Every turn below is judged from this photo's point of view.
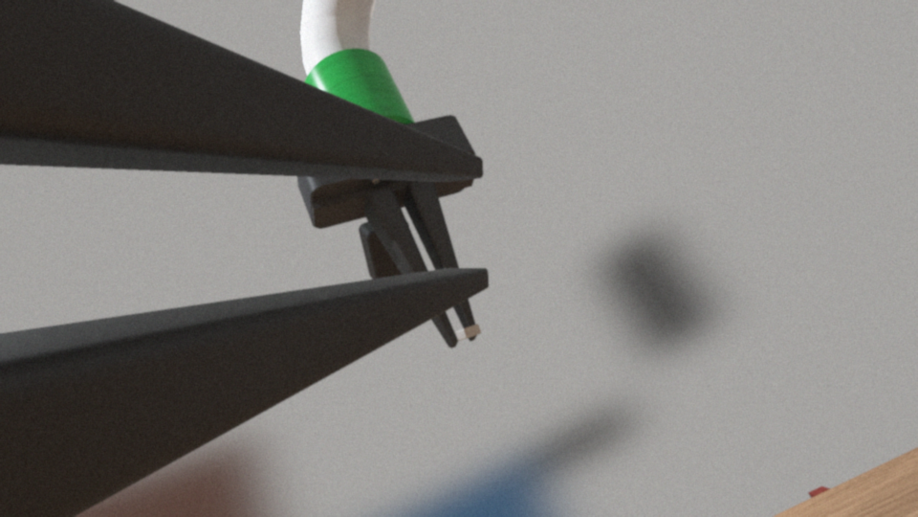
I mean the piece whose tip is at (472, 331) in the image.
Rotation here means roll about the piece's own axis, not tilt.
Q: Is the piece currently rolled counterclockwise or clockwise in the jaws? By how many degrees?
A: counterclockwise, 0.2°
